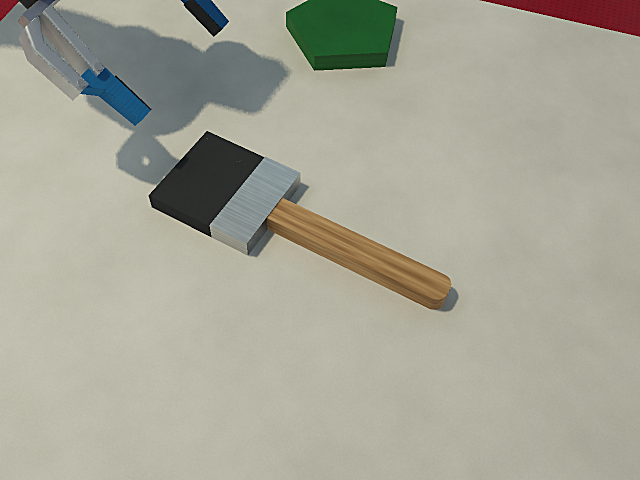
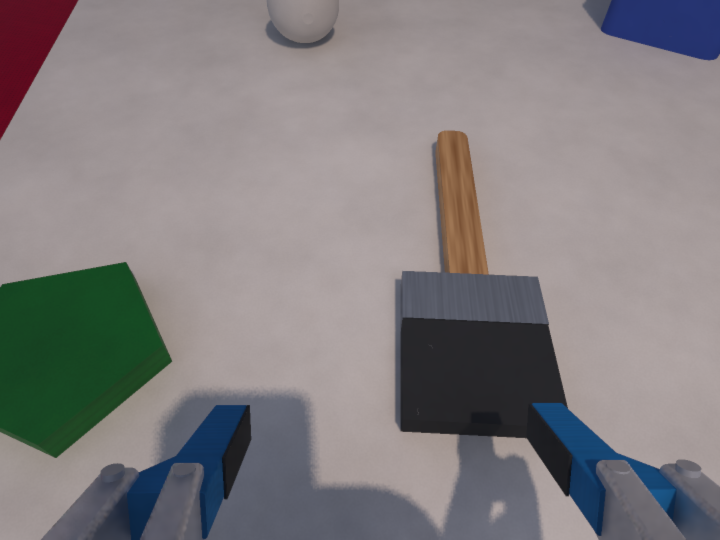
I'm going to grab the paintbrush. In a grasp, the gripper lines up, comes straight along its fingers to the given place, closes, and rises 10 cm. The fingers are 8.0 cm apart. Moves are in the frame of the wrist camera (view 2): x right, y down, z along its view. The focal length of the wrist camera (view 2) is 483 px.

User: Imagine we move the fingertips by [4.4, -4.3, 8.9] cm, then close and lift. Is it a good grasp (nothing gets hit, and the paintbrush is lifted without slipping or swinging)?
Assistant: Yes
